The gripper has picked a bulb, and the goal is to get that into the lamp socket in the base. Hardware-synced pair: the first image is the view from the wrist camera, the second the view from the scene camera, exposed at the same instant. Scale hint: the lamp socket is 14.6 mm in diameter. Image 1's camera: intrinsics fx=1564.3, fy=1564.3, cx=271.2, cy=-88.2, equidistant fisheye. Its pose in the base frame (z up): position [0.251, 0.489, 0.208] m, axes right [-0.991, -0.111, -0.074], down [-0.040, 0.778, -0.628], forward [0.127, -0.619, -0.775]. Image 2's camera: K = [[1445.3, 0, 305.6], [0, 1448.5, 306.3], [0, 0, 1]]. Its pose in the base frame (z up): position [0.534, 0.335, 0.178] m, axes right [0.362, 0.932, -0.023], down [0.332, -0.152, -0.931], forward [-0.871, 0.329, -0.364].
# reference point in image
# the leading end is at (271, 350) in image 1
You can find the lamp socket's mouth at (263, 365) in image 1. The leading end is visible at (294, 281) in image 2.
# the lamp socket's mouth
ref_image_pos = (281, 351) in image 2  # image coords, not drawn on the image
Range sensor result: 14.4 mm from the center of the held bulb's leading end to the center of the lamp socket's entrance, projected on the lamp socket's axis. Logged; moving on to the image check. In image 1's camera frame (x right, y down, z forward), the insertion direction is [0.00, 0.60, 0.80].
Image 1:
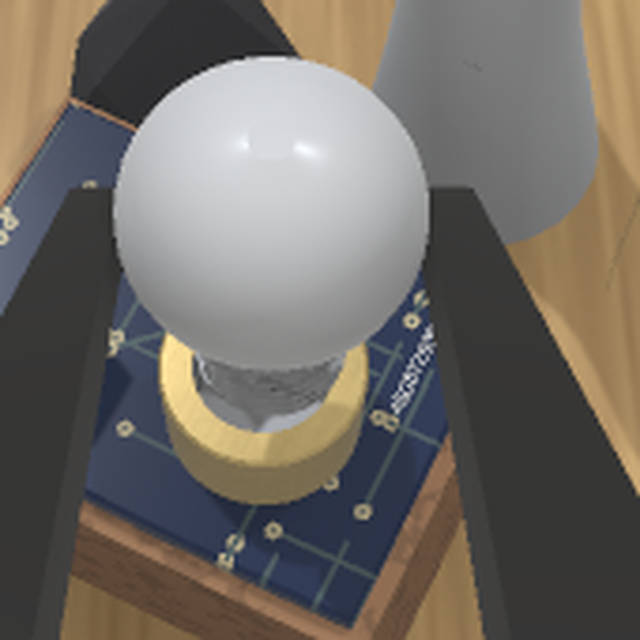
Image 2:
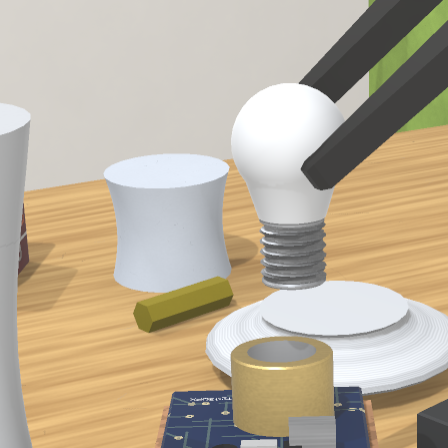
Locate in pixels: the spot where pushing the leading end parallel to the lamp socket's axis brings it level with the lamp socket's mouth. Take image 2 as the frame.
(295, 347)

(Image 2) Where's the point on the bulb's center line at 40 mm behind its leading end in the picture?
(288, 90)

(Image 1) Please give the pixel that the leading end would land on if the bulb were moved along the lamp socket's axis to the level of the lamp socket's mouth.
(271, 400)

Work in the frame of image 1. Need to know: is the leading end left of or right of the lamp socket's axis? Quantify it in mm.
Right, 0.8 mm

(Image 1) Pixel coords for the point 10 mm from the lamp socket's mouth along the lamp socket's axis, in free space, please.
(262, 329)

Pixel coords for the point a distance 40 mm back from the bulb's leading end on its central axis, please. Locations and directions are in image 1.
(271, 147)

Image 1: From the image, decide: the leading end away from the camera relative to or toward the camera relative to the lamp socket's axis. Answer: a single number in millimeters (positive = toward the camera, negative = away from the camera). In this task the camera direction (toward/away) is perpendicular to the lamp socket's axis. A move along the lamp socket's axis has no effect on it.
3.8

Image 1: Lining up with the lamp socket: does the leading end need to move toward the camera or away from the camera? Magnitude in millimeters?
Away, 3.8 mm

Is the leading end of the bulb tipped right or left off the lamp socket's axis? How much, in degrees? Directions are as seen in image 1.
0°

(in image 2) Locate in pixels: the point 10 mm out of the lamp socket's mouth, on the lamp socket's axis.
(280, 305)

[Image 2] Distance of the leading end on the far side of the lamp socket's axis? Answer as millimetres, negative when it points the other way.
2.4

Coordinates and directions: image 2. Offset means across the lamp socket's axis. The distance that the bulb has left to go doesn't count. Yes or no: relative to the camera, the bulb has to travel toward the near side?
Yes
